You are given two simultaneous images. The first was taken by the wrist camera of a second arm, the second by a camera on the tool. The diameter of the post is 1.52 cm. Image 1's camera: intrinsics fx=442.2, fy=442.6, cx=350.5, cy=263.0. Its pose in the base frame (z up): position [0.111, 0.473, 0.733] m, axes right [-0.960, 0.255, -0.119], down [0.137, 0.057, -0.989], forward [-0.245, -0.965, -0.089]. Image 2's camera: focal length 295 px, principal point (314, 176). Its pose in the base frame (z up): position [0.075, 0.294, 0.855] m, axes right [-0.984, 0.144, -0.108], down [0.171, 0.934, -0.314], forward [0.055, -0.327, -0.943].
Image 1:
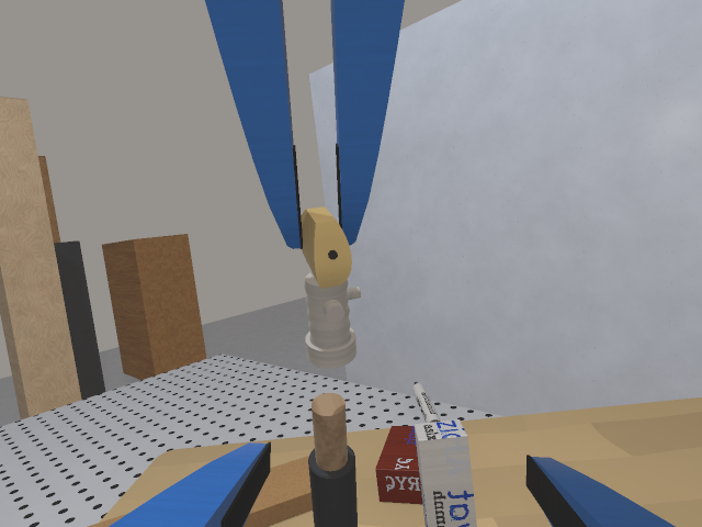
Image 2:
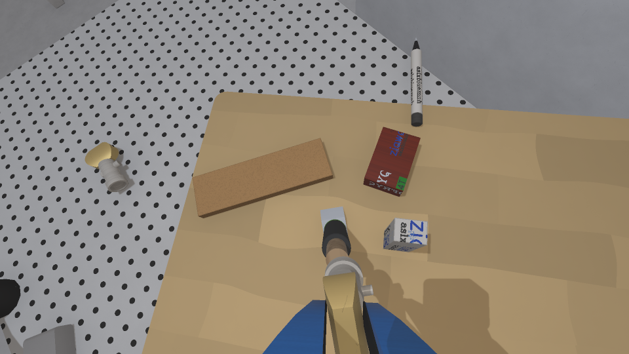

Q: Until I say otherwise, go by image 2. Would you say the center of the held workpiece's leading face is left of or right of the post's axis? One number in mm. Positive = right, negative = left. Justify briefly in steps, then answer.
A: Leading end at (343, 274), post at (337, 259)
Gap along the axis ≈ 26.9 mm
Pushed straight on, it lands at (341, 261)
Its miss has a component of 4.3 px right
Scale that way ≈ 1.53 px/mm
Offset = 4.3 / 1.53 = 2.8 mm
=> 2.8
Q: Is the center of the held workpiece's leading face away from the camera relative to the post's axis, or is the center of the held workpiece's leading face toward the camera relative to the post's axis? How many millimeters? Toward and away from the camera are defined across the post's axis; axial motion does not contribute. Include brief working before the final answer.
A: Image 2: leading end at (343, 274), post at (337, 259)
Image 1: leading end at (331, 353), post at (328, 404)
Let g be the gap along the axis, d the offset away from image 2's camera, and s the offset to the right in image 2
s ≈ 2.8 mm
In image 2 it looks 8.2 mm out along the axis: 0.27 g + 0.96 d - 0.02 s = 8.2
In image 1 it looks 20.0 mm out along the axis: 0.76 g - 0.65 d + 0.08 s = 20.0
Solving: g = 26.9 mm, d = 1.0 mm
=> Away, 1.0 mm
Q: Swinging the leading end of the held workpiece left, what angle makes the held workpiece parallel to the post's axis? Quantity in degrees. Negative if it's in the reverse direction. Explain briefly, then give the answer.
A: Leading end at (343, 274)
50 mm back along its center line: (345, 318)
If it were straight, that would be at (348, 316)
The difference has a component of 2.9 px left
At about 2.55 px/mm, that's 2.9 / 2.55 = 1.1 mm
Its rear end leans asin(1.1 / 50) = 1° that way, so its leading end points right
=> 1
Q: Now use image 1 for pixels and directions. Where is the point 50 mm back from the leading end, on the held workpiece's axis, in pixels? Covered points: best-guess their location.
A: (322, 242)
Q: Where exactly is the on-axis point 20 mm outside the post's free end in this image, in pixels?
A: (325, 366)
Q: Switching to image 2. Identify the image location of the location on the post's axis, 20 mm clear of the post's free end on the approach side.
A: (338, 269)
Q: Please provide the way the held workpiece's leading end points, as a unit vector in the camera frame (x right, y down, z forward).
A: [0.08, -0.01, 1.00]
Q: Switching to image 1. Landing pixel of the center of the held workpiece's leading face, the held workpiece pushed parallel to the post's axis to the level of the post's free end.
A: (334, 404)
